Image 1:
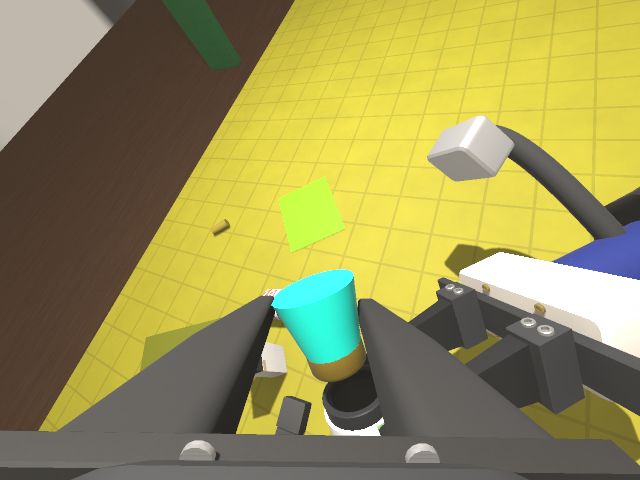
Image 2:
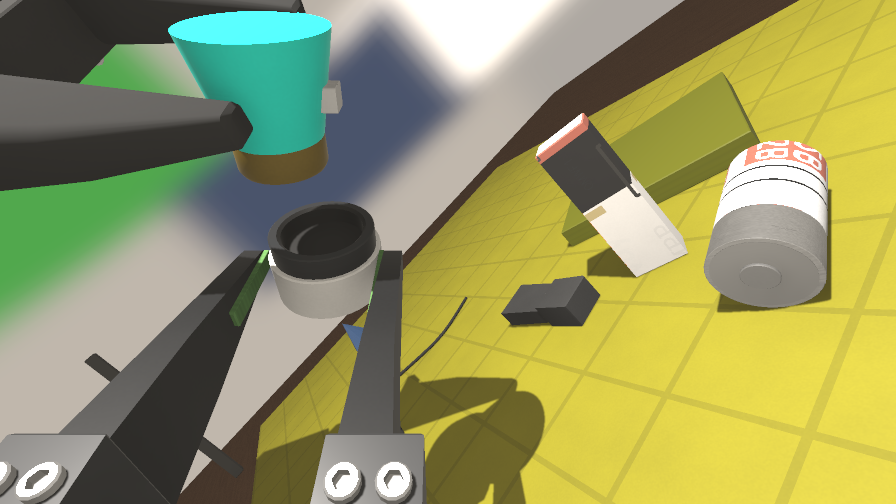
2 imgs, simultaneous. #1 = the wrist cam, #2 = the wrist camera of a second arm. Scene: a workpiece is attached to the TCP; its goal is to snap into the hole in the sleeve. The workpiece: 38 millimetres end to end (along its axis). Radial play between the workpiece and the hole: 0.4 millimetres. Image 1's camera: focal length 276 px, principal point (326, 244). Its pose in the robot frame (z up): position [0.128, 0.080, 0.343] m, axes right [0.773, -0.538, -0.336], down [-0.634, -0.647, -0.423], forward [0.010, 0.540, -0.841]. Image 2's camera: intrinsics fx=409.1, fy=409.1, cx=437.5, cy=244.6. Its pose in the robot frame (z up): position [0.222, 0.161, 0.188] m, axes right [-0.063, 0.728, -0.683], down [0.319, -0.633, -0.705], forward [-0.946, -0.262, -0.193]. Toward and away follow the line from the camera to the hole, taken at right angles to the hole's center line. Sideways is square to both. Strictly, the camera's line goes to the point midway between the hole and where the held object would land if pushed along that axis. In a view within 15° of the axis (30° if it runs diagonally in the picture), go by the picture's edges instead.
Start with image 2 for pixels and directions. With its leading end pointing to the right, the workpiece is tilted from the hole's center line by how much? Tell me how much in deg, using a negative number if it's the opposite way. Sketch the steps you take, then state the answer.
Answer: Leading end at (285, 163)
30 mm back along its center line: (261, 58)
If it were straight, that would be at (258, 57)
The difference has a component of 2.7 px to the right
At about 4.11 px/mm, that's 2.7 / 4.11 = 0.7 mm
Its back end leans asin(0.7 / 30) = 1° that way, so its leading end points to the left
=> -1
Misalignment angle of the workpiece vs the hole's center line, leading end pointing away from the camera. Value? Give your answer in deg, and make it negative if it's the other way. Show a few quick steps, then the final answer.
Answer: If it were straight, the workpiece would be seen about 65° from end-on
It's seen about 63° from end-on
Its back end leans 65 - 63 = 2° nearer to the camera, so its leading end points further from the camera
=> 2
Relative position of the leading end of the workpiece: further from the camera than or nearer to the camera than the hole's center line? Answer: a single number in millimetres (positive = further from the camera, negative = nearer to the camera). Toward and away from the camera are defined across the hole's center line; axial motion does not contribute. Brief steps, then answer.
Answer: Image 2: leading end at (285, 163), hole at (321, 227)
Image 1: leading end at (339, 362), hole at (354, 387)
Let g be the gap along the axis, d the offset away from image 2's camera, and s the offset to the right in image 2
s ≈ -6.5 mm
In image 2 it looks 21.1 mm out along the axis: 0.83 g + 0.55 d + 0.02 s = 21.1
In image 1 it looks -2.3 mm across the axis (right is positive): -0.91 d - 0.41 s = -2.3
Solving: g = 22.0 mm, d = 5.5 mm
=> 5.5
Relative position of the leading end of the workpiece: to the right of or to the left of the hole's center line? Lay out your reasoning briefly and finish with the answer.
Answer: Leading end at (285, 163), hole at (321, 227)
Gap along the axis ≈ 21.9 mm
Pushed straight in, it lands at (300, 223)
Its miss has a component of 20.2 px to the left
Scale that way ≈ 3.12 px/mm
Offset = 20.2 / 3.12 = 6.5 mm
=> Left
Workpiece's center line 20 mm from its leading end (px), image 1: (325, 323)
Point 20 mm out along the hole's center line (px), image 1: (341, 354)
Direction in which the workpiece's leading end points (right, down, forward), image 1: [0.31, 0.93, 0.17]
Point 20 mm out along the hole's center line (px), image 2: (310, 173)
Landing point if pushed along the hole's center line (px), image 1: (354, 401)
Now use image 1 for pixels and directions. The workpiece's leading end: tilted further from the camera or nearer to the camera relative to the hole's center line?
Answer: Nearer
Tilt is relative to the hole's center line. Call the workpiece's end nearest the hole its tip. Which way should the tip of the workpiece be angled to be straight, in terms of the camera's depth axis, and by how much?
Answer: Away from the camera, 2°
